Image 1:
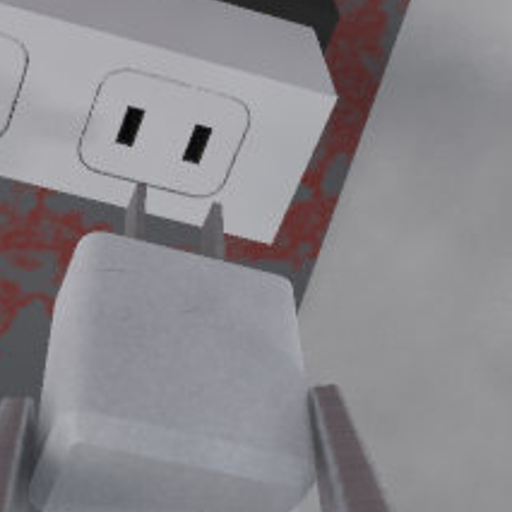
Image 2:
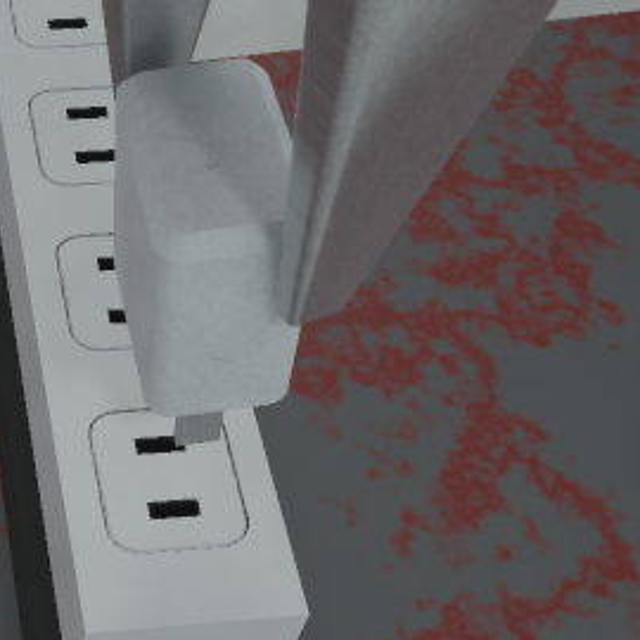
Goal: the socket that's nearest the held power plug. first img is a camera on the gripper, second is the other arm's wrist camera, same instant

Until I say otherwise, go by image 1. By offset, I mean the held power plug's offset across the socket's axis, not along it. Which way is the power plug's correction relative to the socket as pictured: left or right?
Left
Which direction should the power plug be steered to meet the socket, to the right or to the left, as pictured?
It should be steered to the left.
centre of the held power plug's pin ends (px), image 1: (173, 205)
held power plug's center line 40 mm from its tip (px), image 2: (209, 195)
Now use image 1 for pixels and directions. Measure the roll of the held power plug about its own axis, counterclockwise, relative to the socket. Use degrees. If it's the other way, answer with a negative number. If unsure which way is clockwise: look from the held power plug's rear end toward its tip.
0
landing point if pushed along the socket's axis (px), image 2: (169, 483)
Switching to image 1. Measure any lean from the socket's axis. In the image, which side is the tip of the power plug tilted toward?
Right
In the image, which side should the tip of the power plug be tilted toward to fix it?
Left
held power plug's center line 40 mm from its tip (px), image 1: (171, 438)
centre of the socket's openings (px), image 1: (163, 135)
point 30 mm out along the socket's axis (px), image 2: (196, 350)
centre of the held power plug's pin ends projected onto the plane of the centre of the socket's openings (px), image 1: (171, 136)
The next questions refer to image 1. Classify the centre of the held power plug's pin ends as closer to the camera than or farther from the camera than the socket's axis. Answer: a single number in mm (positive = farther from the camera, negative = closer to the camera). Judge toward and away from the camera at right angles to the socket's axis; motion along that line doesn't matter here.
0.3
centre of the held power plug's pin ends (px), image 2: (188, 406)
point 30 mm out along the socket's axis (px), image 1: (166, 250)
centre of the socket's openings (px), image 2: (166, 476)
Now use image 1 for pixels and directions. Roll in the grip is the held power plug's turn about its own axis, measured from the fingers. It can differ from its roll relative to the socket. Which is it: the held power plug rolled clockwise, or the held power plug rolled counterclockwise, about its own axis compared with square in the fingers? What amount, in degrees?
clockwise, 19°
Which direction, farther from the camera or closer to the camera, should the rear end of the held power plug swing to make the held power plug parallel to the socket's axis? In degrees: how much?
closer, 5°
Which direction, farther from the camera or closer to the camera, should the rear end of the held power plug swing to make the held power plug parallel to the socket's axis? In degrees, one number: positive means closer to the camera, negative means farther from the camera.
5
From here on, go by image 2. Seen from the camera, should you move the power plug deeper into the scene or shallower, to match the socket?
Deeper
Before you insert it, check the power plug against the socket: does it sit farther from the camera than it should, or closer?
Closer
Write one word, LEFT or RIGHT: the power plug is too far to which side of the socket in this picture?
RIGHT
